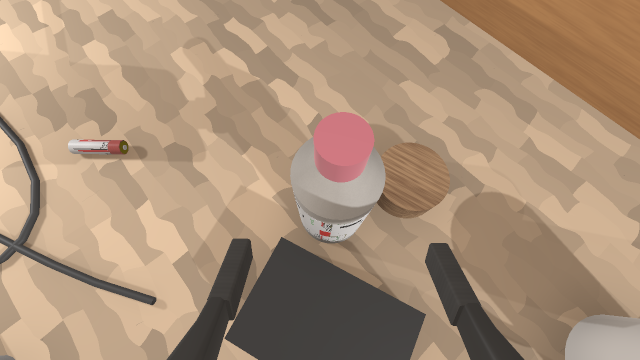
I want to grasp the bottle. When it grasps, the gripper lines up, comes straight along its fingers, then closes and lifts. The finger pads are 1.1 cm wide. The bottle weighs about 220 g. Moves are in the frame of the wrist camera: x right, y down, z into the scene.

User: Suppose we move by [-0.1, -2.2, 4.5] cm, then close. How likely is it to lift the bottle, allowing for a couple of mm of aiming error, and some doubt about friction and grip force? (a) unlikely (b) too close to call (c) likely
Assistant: c
